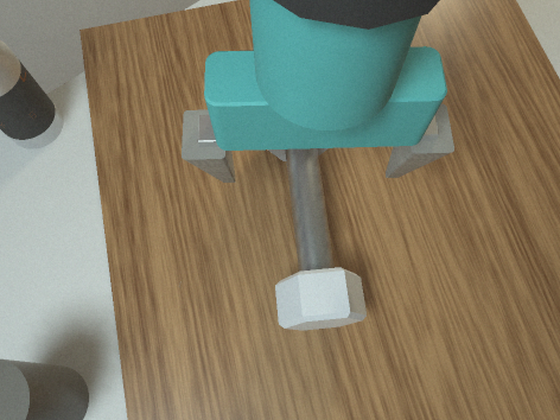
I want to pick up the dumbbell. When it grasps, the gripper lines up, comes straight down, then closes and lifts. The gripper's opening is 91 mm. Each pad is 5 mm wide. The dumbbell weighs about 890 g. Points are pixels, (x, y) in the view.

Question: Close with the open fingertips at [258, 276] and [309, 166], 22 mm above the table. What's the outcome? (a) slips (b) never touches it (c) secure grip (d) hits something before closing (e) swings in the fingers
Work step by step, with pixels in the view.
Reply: Way in: a finger hits the dumbbell at [308, 156].
Answer: d
